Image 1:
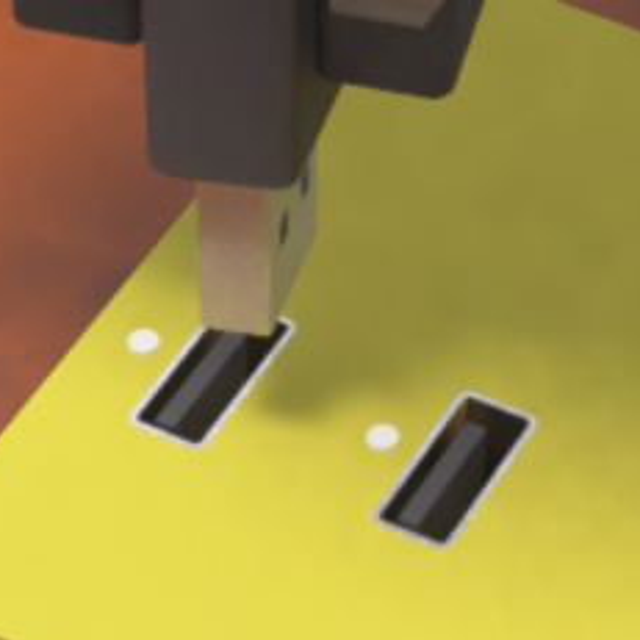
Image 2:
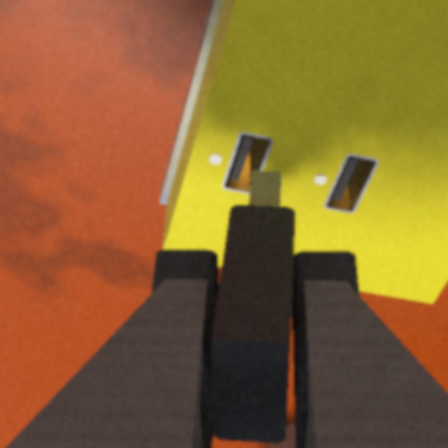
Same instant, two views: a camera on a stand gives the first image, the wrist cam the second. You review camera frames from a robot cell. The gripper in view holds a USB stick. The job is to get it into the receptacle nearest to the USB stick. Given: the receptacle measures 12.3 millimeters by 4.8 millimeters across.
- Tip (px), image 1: (260, 279)
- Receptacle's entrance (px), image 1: (213, 372)
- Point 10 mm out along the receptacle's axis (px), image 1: (211, 256)
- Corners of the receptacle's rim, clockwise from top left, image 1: (227, 301), (291, 326), (198, 446), (133, 420)
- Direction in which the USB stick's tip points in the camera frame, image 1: [0.01, 0.69, 0.72]
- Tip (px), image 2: (266, 202)
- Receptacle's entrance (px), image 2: (246, 164)
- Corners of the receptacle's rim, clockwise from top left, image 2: (241, 133), (271, 139), (251, 192), (223, 187)
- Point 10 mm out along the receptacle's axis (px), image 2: (245, 209)
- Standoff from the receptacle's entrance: 9 mm
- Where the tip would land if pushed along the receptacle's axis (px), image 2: (266, 163)
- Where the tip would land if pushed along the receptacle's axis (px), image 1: (260, 379)
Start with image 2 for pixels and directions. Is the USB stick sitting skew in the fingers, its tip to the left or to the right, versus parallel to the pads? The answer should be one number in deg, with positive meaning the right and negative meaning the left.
+3
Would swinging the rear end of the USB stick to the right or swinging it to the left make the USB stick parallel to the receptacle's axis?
Right
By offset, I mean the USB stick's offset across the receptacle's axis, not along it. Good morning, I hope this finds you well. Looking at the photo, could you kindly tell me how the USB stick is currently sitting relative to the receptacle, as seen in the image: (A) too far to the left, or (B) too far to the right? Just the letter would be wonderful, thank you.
B
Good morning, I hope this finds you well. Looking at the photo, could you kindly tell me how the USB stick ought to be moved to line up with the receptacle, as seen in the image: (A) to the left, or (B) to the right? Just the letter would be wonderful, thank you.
A
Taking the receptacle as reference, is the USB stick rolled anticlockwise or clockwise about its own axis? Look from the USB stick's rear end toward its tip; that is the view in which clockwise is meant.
Anticlockwise
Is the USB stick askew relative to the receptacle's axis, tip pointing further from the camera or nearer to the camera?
Further
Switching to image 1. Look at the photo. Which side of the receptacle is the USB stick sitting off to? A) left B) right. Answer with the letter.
B
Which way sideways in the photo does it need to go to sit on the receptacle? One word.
left
